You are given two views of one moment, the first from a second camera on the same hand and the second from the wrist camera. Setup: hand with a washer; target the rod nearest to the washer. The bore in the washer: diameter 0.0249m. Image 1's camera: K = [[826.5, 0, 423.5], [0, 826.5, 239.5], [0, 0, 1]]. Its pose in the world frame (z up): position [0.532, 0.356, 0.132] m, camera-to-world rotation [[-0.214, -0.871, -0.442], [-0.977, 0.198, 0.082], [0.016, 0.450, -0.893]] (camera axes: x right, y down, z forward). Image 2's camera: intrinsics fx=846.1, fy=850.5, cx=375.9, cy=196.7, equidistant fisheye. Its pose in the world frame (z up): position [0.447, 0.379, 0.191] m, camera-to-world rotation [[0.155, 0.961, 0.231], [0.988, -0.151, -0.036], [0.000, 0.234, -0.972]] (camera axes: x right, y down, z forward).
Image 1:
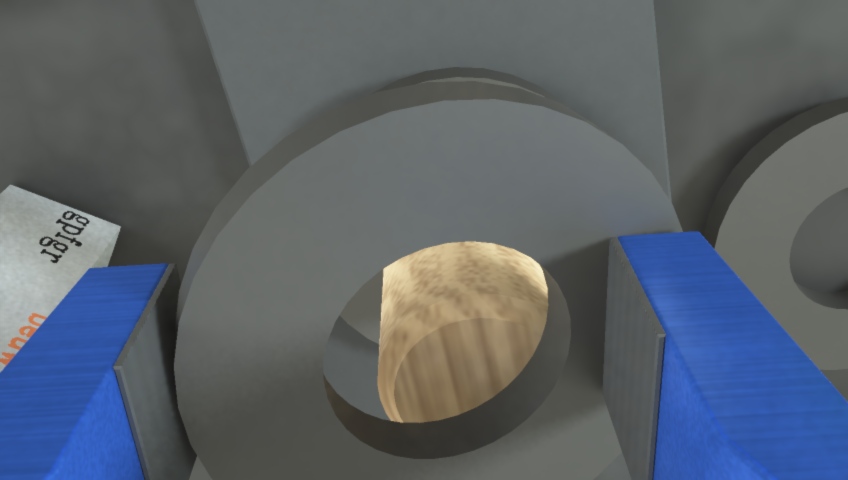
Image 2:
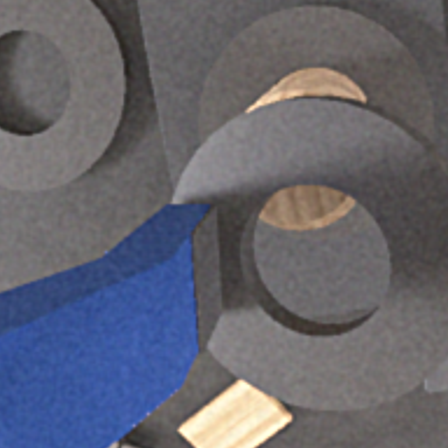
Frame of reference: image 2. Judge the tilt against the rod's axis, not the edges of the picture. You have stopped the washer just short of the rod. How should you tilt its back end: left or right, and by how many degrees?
Right, 14°
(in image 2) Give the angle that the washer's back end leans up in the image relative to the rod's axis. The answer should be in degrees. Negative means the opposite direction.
1
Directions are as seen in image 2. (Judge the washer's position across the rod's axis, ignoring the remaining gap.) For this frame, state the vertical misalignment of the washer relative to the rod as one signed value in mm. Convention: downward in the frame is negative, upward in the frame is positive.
-13.5 mm
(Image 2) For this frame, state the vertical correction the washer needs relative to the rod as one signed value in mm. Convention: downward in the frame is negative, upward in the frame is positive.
+13.5 mm
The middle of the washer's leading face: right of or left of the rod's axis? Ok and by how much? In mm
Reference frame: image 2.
4.7 mm right
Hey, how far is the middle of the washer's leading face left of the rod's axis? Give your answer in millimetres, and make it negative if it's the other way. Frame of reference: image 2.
-4.7
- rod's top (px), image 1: (480, 391)
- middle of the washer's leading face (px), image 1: (435, 324)
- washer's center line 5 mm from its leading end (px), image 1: (448, 351)
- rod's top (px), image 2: (297, 163)
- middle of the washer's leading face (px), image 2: (324, 252)
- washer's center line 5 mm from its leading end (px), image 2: (315, 261)
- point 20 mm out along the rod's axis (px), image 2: (284, 191)
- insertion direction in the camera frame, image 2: [0.00, -0.23, 0.97]
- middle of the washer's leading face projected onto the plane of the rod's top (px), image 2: (326, 241)
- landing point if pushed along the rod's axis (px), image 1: (433, 294)
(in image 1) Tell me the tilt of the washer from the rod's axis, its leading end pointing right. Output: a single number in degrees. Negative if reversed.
-14
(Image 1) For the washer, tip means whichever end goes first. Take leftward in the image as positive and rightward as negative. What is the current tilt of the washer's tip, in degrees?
14°
